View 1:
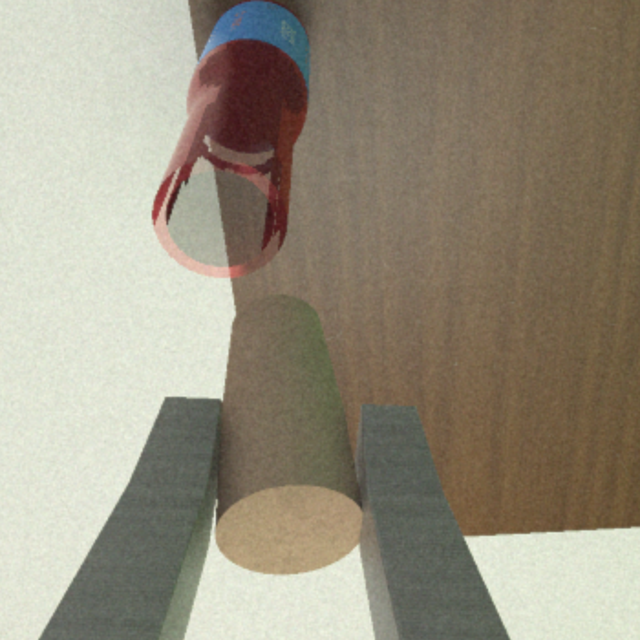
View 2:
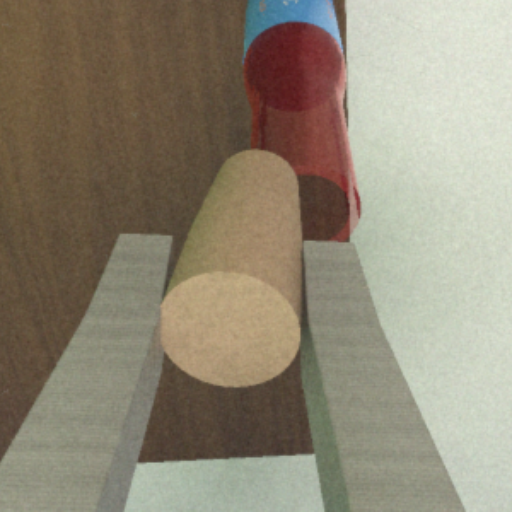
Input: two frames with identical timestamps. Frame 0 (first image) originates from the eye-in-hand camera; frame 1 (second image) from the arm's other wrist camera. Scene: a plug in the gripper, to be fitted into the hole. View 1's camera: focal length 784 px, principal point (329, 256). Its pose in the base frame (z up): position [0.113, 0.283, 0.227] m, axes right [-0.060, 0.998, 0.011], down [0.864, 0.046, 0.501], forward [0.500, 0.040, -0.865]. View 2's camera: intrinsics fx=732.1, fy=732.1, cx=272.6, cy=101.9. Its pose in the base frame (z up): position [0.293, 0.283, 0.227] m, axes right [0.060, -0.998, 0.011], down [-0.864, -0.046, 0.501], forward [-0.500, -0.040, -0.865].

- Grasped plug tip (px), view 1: (276, 328)
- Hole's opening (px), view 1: (220, 220)
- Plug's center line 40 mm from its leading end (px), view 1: (289, 505)
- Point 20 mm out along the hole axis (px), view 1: (207, 274)
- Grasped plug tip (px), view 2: (257, 186)
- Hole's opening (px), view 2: (305, 211)
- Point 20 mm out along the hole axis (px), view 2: (309, 270)
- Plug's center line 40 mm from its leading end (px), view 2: (232, 311)
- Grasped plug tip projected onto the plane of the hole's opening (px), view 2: (257, 152)
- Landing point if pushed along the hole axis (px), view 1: (279, 292)
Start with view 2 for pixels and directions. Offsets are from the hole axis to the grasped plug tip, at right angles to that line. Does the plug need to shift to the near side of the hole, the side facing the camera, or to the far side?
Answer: far
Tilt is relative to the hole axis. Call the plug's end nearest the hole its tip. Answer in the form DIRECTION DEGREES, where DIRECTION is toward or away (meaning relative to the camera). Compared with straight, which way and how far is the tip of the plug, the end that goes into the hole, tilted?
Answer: away 7
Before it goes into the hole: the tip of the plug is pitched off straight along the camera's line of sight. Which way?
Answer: Away from the lens
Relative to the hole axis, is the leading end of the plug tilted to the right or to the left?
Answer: Right
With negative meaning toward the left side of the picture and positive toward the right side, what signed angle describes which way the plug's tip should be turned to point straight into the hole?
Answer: -5°
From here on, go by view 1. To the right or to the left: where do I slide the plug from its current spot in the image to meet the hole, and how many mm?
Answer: To the left, 13.9 mm
